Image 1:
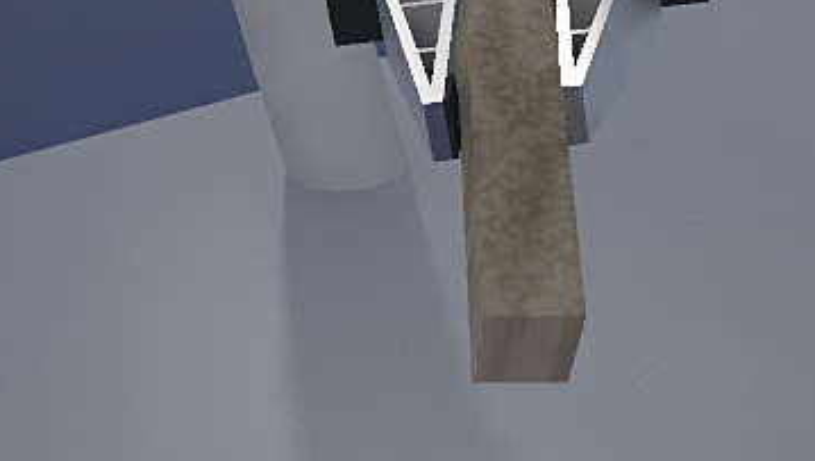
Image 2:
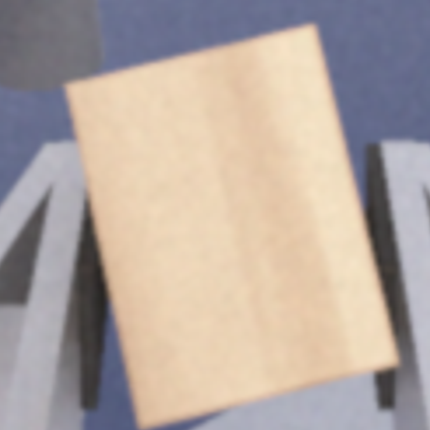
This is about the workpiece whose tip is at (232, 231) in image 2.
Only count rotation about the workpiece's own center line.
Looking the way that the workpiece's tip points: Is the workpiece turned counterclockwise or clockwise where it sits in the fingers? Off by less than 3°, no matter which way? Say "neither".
Counterclockwise
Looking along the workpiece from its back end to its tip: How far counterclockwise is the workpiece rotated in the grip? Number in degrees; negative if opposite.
14
